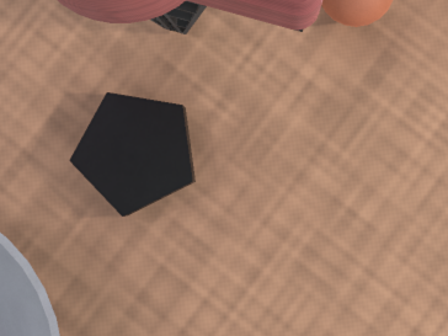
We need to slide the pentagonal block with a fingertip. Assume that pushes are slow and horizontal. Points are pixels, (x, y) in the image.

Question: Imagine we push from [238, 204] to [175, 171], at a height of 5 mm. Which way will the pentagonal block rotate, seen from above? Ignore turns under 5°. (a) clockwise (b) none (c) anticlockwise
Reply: b
